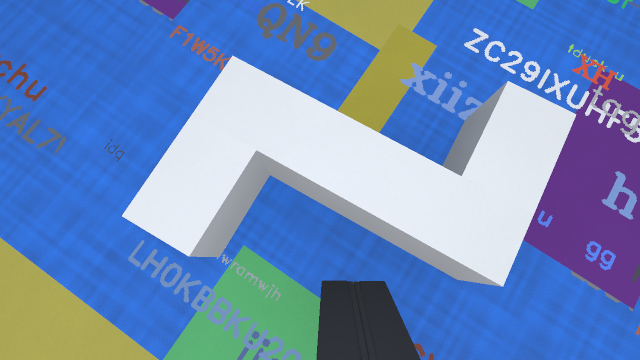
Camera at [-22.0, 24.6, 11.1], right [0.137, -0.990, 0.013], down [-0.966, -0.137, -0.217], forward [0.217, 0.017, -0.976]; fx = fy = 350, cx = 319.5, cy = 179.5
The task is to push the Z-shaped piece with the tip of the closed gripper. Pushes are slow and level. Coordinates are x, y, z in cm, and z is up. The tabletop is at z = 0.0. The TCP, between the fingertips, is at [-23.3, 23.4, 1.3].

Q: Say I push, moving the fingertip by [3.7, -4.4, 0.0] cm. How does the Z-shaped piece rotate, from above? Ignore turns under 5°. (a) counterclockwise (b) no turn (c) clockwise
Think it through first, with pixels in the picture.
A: The push goes from [352, 314] to [518, 200].
In the picture, it goes mostly right.
The center of mass is at [352, 175].
The push's line passes below the center of mass.
Pushing right, below the center of mass, turns it counterclockwise.
Answer: a

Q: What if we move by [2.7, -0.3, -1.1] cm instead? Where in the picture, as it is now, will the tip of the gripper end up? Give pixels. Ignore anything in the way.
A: [367, 220]

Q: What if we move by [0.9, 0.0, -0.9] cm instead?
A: [352, 276]
